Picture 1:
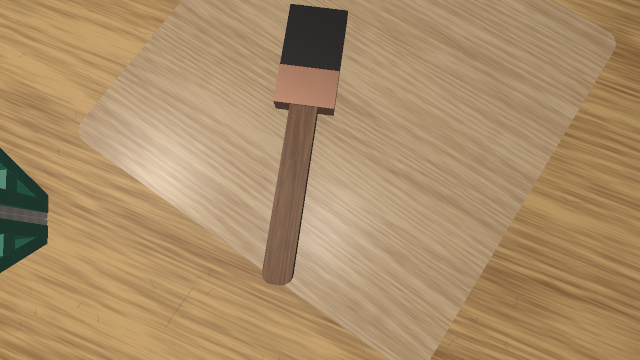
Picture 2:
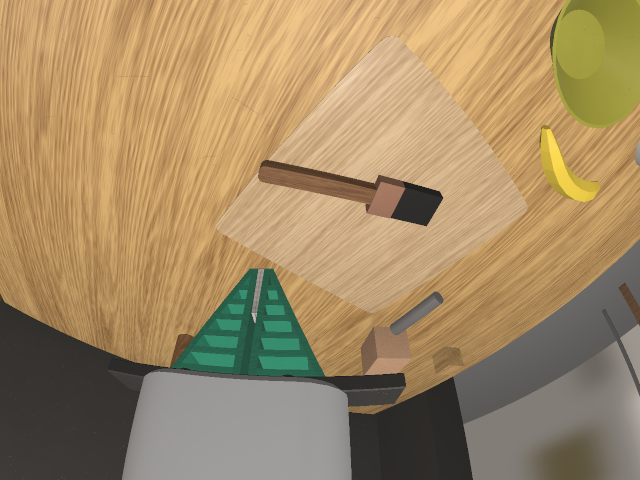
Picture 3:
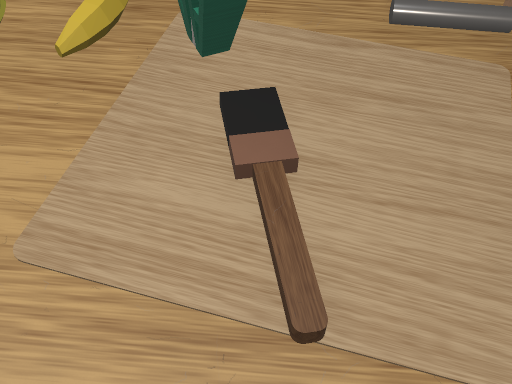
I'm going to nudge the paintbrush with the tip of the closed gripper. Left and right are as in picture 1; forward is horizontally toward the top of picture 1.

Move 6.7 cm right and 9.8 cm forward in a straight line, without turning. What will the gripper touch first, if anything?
Nothing
